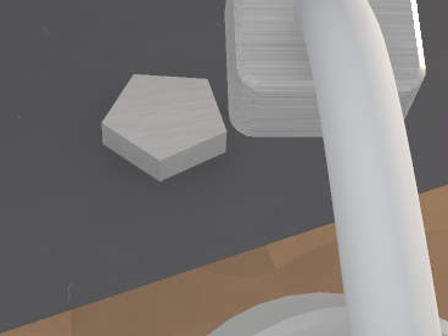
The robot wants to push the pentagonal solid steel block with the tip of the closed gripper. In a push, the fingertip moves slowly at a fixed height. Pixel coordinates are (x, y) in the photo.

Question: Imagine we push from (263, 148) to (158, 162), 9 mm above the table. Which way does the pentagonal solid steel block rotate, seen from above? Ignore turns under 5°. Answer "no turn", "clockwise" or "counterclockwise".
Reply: clockwise
